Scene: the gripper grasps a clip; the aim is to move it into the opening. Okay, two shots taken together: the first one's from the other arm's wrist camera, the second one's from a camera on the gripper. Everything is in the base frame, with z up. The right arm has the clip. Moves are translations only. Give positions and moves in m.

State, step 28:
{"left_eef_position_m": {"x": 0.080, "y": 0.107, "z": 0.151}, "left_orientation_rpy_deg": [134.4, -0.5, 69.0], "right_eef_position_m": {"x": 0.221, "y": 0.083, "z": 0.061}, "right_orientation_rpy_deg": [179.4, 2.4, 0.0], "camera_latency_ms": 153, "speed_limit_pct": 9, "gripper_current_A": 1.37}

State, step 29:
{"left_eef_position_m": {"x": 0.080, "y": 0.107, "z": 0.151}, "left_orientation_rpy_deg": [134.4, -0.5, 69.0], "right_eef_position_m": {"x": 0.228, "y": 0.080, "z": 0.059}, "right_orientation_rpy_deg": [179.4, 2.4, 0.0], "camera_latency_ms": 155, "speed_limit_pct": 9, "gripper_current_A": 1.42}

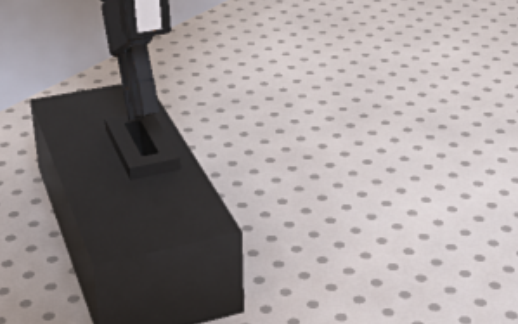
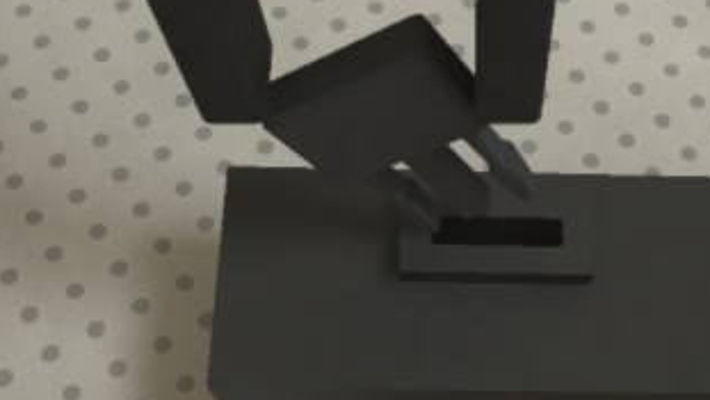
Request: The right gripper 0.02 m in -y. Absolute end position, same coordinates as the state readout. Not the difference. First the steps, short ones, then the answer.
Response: Now at {"x": 0.228, "y": 0.080, "z": 0.059}
Move by {"x": 0.000, "y": -0.020, "z": 0.000}
x: 0.228 + 0.000 = 0.228
y: 0.080 - 0.020 = 0.060
z: 0.059 + 0.000 = 0.059
Final answer: {"x": 0.228, "y": 0.060, "z": 0.059}

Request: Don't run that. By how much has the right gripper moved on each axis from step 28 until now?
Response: {"x": 0.007, "y": -0.003, "z": -0.002}

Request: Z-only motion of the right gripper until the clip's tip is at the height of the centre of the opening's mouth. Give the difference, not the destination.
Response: {"x": 0.000, "y": 0.000, "z": -0.005}
